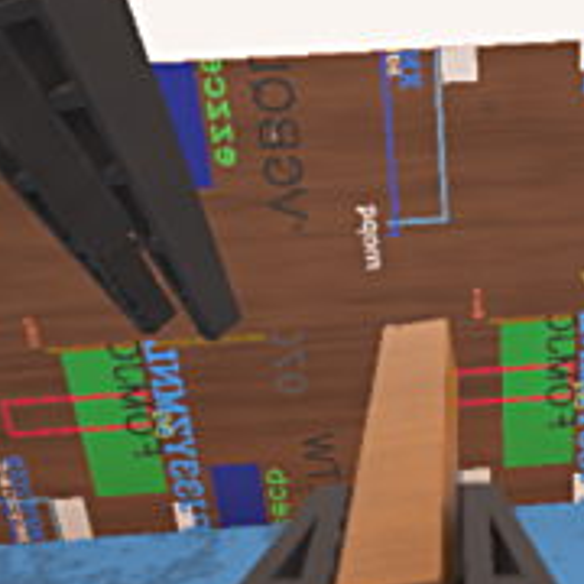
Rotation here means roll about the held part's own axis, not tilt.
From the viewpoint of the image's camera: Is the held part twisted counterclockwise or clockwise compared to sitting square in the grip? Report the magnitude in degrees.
Counterclockwise, 8 degrees

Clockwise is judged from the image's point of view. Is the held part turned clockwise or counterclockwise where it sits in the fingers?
Counterclockwise

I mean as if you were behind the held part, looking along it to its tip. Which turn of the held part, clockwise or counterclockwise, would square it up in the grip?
Clockwise
